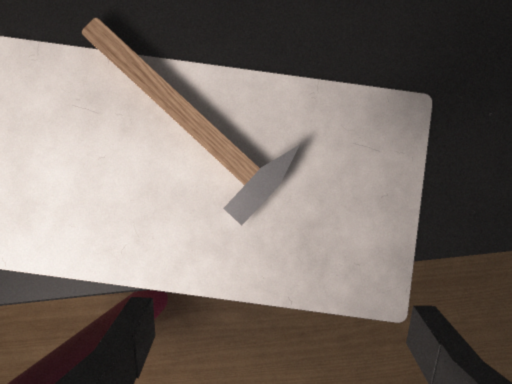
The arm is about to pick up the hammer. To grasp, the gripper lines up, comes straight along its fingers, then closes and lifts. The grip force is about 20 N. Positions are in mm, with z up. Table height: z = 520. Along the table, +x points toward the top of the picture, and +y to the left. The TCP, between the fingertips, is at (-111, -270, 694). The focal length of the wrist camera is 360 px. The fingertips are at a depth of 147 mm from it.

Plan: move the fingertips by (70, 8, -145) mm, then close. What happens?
The fingers miss it, and close on air.

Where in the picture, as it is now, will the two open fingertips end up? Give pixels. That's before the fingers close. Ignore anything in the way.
(194, 174) and (321, 178)

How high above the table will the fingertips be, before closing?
29 mm

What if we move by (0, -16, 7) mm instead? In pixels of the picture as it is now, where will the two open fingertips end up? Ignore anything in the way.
(192, 322) and (458, 330)

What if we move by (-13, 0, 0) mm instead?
(154, 349) and (409, 357)

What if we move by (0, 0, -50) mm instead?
(179, 288) and (370, 294)

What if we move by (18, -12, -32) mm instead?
(195, 260) and (404, 266)

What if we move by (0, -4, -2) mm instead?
(164, 315) and (416, 322)

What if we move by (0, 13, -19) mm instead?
(138, 304) and (364, 311)
